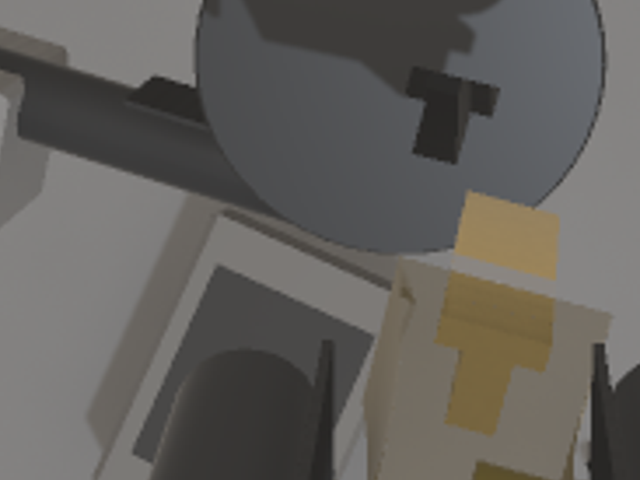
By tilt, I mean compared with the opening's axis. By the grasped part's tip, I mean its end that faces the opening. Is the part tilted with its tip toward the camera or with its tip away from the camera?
It's tilted 2° with its tip away from the camera.

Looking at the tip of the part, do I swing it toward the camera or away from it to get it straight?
Toward

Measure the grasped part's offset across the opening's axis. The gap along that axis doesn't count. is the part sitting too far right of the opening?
yes

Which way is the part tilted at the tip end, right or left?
Right

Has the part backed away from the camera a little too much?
Yes
